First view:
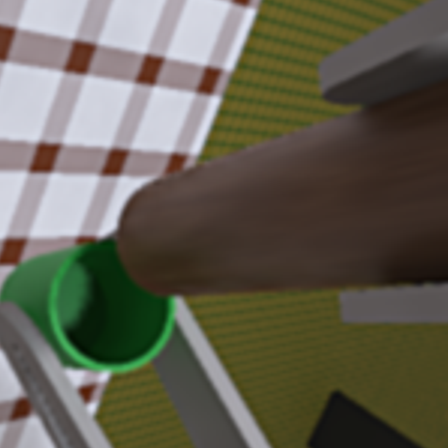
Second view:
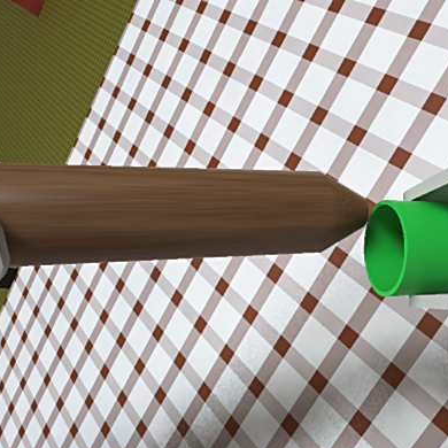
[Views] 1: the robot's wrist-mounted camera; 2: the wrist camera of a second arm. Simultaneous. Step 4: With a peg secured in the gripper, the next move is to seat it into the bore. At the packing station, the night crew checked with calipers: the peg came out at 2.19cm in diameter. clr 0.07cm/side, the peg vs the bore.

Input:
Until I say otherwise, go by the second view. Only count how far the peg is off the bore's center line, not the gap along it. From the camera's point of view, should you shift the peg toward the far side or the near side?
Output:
The near side
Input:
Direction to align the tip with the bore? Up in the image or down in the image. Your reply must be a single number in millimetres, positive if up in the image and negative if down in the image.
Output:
-10
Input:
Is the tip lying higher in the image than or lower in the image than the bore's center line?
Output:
Higher
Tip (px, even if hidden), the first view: (146, 242)
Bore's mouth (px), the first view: (114, 304)
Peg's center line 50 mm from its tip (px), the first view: (273, 217)
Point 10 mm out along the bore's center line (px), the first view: (134, 303)
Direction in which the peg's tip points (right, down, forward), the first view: [-0.39, 0.07, 0.92]
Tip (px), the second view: (362, 212)
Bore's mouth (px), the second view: (382, 248)
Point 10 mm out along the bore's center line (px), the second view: (347, 248)
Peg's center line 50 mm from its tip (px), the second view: (171, 214)
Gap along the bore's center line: 2 mm
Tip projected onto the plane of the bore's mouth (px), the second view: (369, 212)
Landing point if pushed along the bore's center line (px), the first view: (141, 243)
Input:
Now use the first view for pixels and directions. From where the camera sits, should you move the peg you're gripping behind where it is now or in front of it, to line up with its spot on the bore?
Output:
In front
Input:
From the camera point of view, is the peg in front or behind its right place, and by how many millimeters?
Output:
Behind, 8 mm
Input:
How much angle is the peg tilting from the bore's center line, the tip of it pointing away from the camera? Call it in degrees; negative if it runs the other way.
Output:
2
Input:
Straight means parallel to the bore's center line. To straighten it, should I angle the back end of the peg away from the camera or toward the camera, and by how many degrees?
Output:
Away from the camera, 2 degrees
